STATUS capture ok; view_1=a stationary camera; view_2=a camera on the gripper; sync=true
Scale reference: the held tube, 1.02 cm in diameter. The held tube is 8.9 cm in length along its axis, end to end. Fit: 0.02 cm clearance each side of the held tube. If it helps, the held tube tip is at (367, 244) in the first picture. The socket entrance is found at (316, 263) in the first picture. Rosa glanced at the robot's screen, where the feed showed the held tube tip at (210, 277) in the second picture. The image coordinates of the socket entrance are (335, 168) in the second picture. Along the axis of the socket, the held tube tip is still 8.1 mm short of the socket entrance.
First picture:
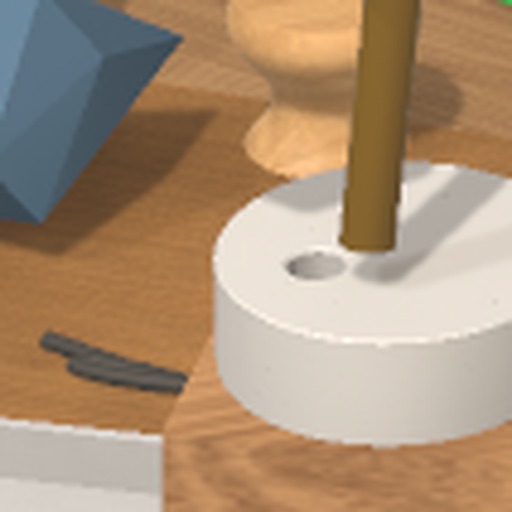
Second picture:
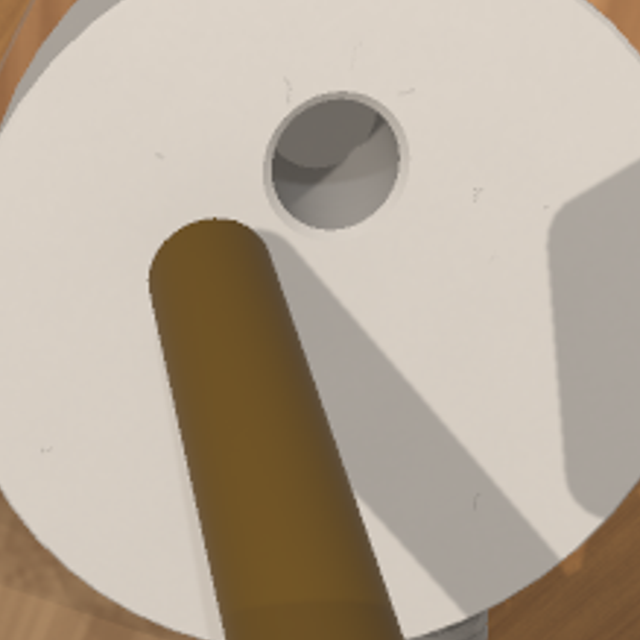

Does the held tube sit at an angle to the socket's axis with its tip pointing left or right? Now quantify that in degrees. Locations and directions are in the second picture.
Left, 6 degrees
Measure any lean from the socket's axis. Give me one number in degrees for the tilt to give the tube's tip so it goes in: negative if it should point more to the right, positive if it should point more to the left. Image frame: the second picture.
-6°
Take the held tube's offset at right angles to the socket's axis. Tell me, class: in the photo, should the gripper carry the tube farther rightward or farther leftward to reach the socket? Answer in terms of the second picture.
It should carry it farther rightward.
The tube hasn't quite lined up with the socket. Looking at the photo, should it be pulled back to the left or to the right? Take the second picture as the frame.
It should be pulled back to the right.
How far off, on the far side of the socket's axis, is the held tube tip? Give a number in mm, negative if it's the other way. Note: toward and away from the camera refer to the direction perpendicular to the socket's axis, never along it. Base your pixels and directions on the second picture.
4.1
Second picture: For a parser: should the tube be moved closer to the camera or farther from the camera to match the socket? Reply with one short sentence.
It should be moved closer to the camera.
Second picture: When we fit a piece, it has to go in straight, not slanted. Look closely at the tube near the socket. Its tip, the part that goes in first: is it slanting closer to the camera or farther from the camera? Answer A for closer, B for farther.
A
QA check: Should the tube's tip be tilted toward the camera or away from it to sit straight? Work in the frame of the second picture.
The tip should be tilted 10° away from the camera.
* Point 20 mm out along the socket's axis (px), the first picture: (315, 167)
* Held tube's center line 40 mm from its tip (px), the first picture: (389, 32)
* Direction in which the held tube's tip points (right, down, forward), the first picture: [-0.13, 0.97, 0.18]
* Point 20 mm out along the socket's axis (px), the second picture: (358, 250)
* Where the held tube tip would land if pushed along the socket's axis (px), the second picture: (209, 244)
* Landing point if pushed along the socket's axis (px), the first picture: (367, 283)
